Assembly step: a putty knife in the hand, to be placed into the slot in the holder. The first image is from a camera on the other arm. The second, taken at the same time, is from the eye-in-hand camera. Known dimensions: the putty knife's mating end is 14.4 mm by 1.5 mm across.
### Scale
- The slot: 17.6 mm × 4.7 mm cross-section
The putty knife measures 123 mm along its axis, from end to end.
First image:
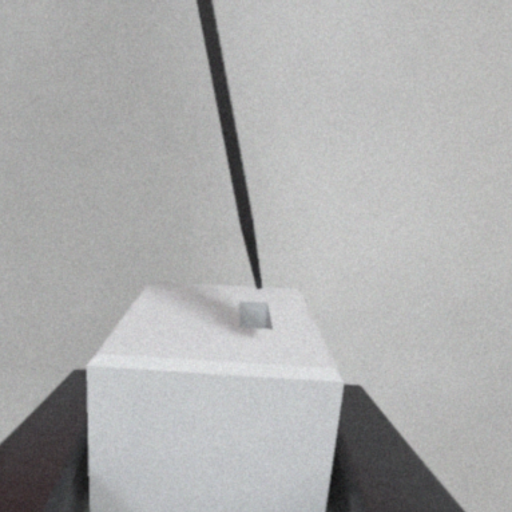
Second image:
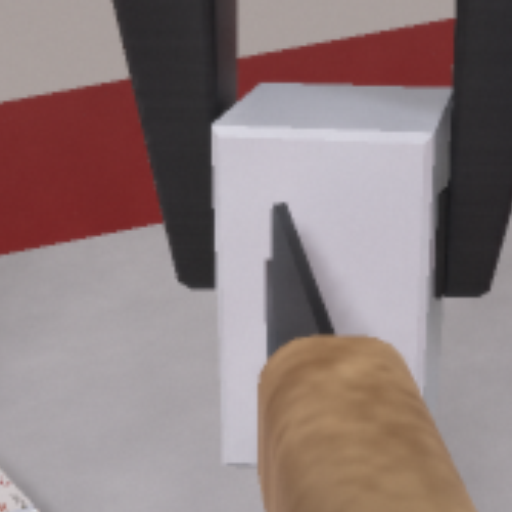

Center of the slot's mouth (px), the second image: (282, 321)
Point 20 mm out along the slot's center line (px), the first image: (266, 175)
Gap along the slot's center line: 0.71 cm
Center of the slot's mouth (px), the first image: (254, 314)
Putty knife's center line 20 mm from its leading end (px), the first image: (227, 119)
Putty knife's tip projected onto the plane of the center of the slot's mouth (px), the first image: (254, 336)
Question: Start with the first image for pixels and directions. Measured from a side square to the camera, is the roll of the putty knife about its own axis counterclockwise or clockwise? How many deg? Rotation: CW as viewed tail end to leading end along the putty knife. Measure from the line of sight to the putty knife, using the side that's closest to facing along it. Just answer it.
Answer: 1° clockwise
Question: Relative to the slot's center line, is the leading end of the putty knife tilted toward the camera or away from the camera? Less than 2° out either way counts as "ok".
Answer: ok
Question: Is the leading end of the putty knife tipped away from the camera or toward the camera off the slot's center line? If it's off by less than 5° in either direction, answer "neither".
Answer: neither
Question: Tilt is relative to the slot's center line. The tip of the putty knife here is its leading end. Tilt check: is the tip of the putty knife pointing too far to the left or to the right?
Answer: right
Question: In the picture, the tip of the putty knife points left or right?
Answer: right
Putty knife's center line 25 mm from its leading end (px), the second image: (293, 303)
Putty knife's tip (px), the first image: (259, 283)
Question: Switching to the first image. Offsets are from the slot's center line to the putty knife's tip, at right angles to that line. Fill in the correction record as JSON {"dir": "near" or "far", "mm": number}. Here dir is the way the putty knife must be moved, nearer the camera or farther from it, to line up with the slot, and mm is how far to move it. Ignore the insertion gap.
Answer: {"dir": "far", "mm": 13.0}
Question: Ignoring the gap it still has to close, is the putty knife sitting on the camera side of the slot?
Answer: Yes
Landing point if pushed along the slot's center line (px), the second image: (283, 228)
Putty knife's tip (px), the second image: (274, 242)
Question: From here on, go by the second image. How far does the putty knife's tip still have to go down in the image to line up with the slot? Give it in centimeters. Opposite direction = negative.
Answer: 1.30
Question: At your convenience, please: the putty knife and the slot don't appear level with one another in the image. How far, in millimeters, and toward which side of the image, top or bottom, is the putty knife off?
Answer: Toward the top, 13.0 mm
